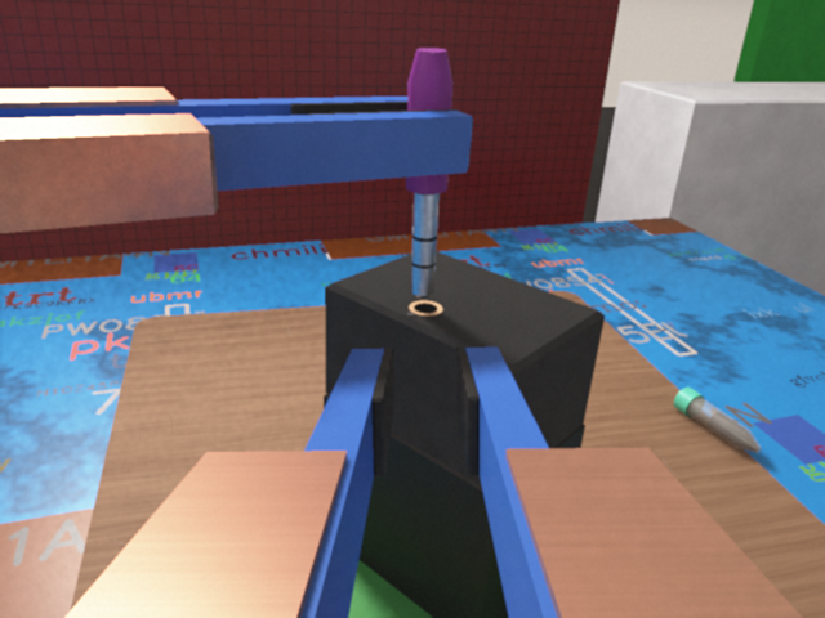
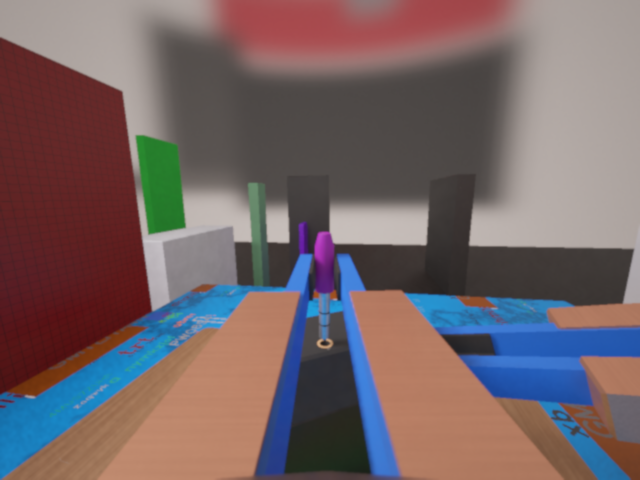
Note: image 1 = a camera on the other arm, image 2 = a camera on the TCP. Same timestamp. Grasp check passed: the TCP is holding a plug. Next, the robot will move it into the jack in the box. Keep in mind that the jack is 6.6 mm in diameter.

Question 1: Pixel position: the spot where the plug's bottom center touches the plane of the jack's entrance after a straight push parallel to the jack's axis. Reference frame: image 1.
[421, 308]

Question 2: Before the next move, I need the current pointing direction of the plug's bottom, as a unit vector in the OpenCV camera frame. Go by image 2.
[0.00, 0.98, 0.20]

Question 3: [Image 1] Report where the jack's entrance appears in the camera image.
[425, 308]

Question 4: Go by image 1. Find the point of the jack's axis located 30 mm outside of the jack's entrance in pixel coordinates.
[432, 203]

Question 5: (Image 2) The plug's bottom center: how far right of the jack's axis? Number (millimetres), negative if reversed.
0

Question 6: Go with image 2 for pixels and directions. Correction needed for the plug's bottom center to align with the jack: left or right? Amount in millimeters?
0 mm

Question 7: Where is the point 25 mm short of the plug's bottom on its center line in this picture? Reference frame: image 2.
[324, 298]

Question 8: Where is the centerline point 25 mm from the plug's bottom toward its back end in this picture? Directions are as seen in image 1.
[425, 206]

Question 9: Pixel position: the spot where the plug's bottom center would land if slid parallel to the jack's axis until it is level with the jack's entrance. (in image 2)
[324, 344]

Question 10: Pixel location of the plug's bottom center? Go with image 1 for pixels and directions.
[422, 294]

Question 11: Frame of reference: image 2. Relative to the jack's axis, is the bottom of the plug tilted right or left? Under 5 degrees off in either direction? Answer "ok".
ok

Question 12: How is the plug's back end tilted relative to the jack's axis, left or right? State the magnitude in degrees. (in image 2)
1 degree right

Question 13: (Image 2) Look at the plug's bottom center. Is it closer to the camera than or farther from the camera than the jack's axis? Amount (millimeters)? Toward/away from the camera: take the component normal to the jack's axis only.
1 mm closer

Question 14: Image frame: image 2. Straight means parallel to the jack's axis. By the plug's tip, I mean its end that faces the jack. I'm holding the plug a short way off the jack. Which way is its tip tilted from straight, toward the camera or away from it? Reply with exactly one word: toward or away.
away

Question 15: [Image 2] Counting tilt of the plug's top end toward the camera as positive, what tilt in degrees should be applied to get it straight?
-2°

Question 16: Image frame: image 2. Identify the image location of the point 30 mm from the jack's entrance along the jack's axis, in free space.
[324, 295]

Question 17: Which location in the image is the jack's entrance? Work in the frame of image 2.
[325, 343]

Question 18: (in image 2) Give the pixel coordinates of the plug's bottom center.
[324, 337]

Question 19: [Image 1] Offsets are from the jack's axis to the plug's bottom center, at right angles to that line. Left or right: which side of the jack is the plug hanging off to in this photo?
left

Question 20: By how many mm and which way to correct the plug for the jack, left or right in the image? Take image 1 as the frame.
1 mm right
